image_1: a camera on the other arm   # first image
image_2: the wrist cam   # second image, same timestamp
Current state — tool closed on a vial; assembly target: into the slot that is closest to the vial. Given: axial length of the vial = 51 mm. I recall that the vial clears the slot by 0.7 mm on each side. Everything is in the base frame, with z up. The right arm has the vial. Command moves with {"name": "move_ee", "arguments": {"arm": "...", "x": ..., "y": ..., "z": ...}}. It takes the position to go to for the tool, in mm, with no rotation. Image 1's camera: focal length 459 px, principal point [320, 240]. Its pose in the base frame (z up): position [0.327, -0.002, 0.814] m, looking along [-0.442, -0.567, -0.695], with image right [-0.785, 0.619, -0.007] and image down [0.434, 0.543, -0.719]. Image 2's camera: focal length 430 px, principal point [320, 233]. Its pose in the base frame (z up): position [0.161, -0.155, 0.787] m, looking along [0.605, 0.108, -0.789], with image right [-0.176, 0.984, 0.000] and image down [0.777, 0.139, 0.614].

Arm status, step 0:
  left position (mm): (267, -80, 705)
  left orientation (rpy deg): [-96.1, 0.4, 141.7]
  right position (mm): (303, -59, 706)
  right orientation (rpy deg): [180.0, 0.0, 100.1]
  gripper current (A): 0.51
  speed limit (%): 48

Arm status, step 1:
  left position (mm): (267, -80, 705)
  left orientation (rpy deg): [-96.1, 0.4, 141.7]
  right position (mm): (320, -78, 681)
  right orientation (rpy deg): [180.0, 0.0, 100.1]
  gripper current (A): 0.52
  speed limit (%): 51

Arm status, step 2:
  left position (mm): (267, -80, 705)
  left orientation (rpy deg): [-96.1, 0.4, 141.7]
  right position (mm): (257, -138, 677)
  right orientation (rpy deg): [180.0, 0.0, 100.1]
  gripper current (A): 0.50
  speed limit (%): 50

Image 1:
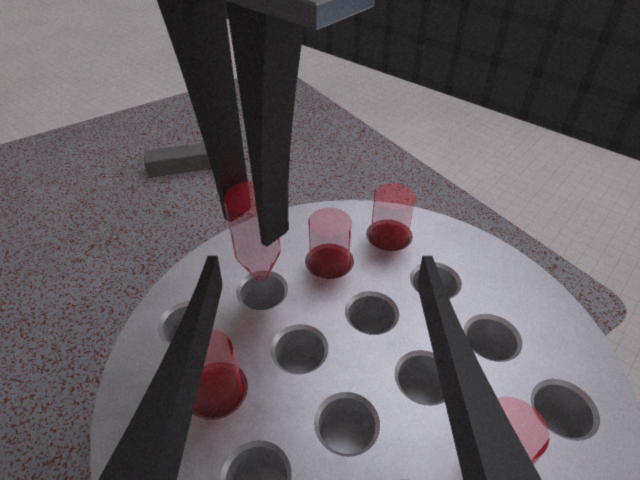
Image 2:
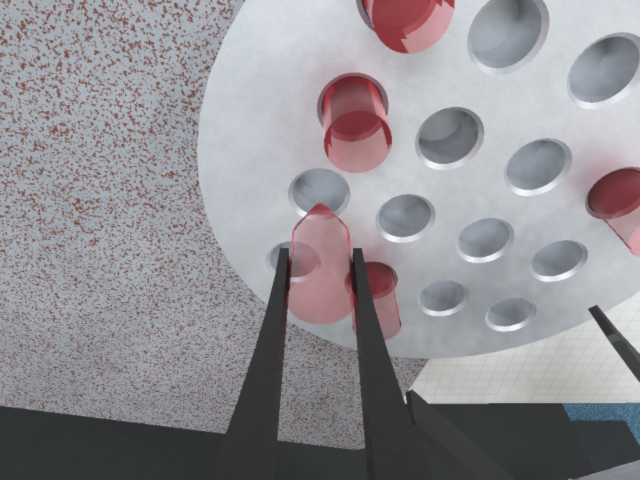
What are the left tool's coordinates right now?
(267, -80, 705)
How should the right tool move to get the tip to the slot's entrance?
{"name": "move_ee", "arguments": {"arm": "right", "x": 257, "y": -139, "z": 668}}
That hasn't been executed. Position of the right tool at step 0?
(303, -59, 706)
